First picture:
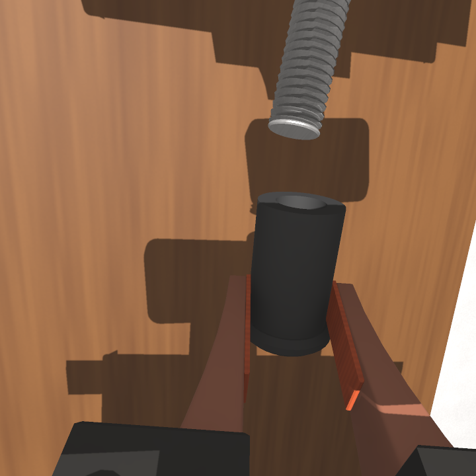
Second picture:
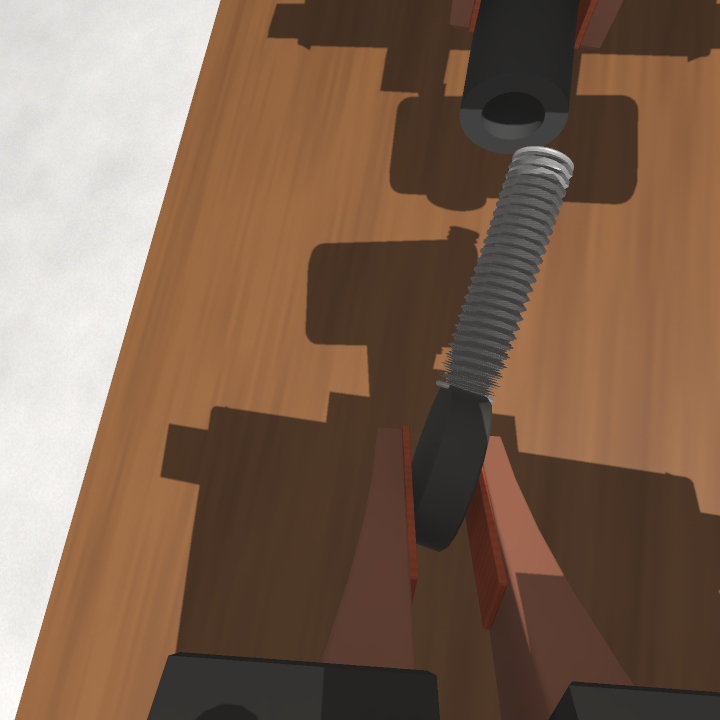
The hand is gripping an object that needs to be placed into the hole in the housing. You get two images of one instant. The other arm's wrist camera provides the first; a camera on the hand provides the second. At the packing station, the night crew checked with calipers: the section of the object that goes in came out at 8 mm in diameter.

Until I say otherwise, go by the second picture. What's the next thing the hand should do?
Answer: Tilt the object's rear end 12° right and 15° toward the camera, pivoting on its tip. Move the object 4.7 mm left and 4.7 mm away from the camera. Then slide it straight in.
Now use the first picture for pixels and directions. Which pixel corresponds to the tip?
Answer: (293, 132)
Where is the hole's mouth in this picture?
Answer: (301, 201)
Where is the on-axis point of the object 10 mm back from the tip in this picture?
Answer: (308, 63)
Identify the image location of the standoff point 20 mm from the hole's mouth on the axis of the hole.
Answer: (318, 75)
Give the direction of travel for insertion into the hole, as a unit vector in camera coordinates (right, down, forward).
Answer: [-0.07, 0.93, 0.35]
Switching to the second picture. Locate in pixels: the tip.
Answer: (543, 160)
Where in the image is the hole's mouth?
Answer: (512, 117)
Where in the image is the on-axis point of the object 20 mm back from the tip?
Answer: (493, 309)
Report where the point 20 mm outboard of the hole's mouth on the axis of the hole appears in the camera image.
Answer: (496, 235)
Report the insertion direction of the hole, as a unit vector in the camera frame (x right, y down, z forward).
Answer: [0.19, -0.93, 0.31]
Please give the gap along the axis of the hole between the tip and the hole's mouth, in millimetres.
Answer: 11.8
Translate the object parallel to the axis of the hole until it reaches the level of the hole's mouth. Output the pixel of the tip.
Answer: (551, 89)
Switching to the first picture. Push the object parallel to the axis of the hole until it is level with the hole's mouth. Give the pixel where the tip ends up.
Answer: (284, 209)
